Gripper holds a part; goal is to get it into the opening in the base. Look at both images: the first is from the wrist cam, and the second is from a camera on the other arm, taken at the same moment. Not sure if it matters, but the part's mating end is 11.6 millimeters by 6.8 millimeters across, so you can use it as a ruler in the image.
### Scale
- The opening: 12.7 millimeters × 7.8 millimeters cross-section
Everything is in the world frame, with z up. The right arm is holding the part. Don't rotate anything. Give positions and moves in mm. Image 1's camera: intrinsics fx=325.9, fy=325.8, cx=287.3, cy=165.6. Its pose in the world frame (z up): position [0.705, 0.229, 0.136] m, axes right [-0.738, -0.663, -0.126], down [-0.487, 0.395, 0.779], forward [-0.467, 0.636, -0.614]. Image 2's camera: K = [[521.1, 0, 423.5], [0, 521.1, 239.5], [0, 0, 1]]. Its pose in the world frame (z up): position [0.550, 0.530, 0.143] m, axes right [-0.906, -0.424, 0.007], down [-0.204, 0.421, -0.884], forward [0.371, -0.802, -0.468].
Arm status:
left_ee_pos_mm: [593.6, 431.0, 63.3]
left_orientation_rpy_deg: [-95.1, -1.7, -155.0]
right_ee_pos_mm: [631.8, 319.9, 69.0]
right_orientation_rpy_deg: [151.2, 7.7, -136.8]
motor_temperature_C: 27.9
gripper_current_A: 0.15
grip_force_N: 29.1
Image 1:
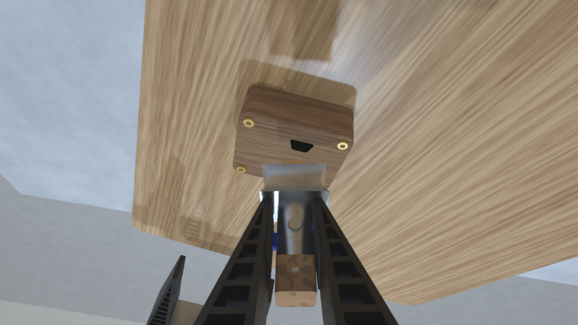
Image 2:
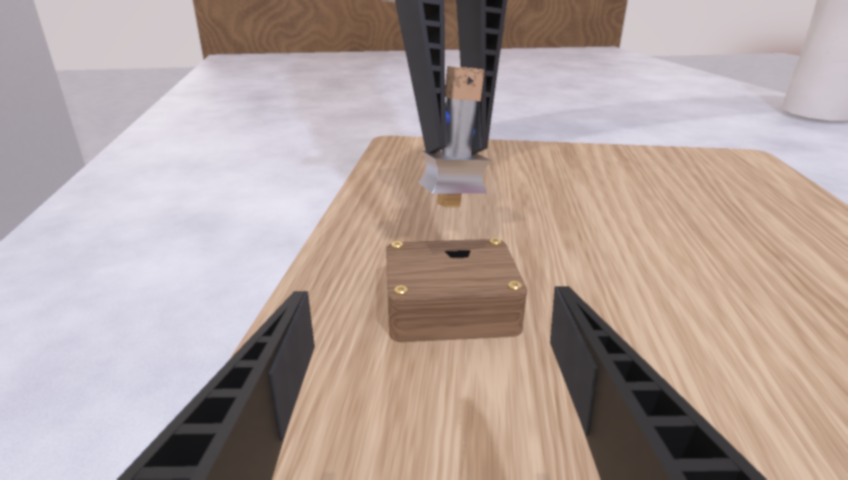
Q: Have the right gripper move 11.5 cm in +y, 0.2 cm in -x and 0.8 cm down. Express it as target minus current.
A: [-2.0, 115.0, -8.0]
